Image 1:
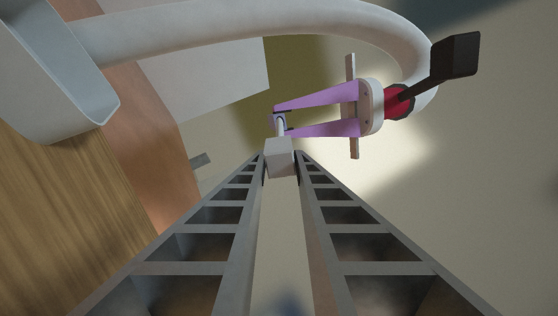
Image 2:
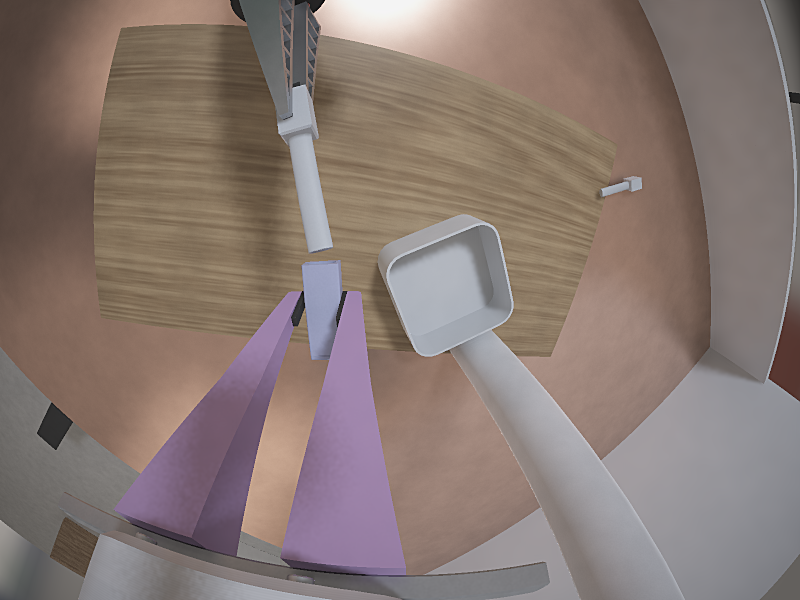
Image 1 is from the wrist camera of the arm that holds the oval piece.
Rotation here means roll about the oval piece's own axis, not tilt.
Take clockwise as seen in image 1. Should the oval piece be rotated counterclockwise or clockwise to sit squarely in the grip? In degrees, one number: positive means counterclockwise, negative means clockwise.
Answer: -9
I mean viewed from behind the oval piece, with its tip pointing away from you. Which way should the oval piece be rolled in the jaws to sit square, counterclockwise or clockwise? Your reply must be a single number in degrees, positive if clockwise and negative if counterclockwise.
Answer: 9
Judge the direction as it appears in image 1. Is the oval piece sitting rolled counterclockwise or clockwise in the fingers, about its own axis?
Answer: counterclockwise
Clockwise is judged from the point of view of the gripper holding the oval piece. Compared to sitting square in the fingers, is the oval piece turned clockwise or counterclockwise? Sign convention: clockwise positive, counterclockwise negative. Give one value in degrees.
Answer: -9
